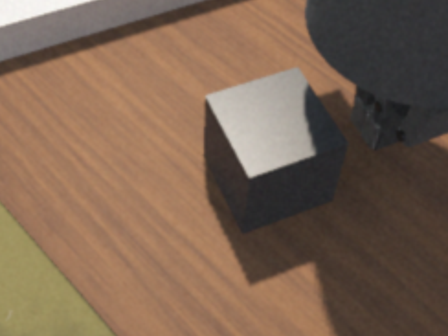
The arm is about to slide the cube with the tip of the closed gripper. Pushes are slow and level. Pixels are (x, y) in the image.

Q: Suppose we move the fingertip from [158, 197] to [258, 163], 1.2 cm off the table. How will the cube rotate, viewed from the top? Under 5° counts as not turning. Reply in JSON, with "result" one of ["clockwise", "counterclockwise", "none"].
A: {"result": "none"}

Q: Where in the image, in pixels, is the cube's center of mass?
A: [270, 149]

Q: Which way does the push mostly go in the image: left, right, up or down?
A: right
